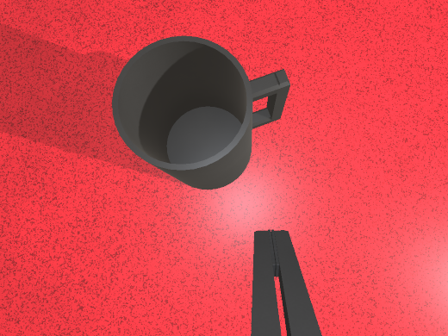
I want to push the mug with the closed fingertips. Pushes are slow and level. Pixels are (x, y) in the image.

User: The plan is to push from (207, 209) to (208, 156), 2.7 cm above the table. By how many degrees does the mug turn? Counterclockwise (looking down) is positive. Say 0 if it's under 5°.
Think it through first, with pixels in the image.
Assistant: In the image, it goes mostly up.
The center of mass is at (207, 129). Projected to the push's height, it's at (209, 134).
The push's line passes through the center of mass.
Pushing up, through the center of mass, slides it with almost no turn.
Answer: 0
